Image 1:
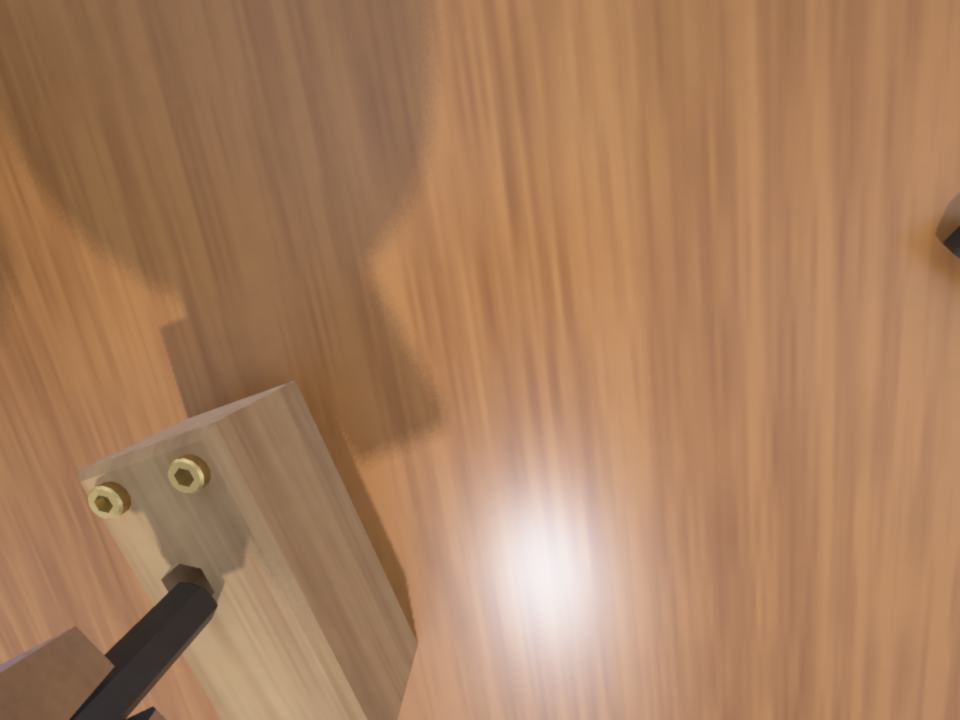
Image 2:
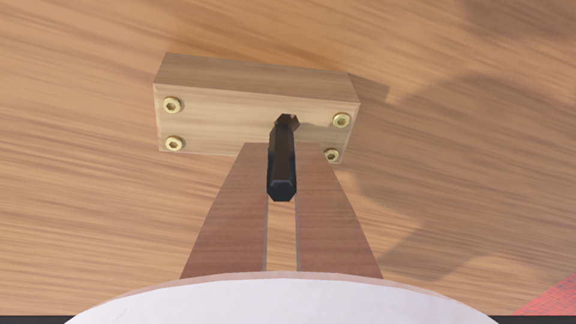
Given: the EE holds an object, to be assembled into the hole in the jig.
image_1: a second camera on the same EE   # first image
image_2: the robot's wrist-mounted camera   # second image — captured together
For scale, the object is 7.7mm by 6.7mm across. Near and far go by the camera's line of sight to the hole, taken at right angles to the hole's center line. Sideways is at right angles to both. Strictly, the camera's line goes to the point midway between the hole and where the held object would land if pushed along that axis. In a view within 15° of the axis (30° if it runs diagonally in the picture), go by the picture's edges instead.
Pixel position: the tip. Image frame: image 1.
(198, 598)
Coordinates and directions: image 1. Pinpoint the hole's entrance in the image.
(187, 586)
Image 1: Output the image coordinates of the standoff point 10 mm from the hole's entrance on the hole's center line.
(129, 642)
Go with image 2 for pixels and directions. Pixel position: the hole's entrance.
(287, 123)
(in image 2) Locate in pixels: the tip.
(281, 132)
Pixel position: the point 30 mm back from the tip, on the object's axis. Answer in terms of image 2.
(281, 186)
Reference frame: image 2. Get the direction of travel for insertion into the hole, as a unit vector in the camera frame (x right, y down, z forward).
[-0.06, -0.65, 0.76]
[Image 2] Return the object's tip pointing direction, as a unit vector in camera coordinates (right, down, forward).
[0.00, -0.53, 0.85]
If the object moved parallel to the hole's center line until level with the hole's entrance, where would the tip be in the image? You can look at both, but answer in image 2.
(281, 129)
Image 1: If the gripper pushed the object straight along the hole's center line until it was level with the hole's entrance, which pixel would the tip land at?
(205, 590)
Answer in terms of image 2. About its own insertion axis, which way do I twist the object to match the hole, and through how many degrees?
Clockwise, through 8.0 degrees.
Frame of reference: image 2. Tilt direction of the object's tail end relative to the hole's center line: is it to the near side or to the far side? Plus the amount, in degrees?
Near side, 9.2°
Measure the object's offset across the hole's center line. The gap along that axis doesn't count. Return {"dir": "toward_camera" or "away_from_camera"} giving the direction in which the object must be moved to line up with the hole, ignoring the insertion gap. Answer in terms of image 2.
{"dir": "toward_camera"}
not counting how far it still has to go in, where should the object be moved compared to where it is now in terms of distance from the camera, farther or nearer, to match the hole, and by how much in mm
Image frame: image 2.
nearer, 2 mm
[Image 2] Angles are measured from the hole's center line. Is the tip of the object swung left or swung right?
It's swung right.
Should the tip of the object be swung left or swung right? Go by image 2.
It should be swung left.
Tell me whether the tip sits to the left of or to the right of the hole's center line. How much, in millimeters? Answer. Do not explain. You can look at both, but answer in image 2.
Left, 2 mm
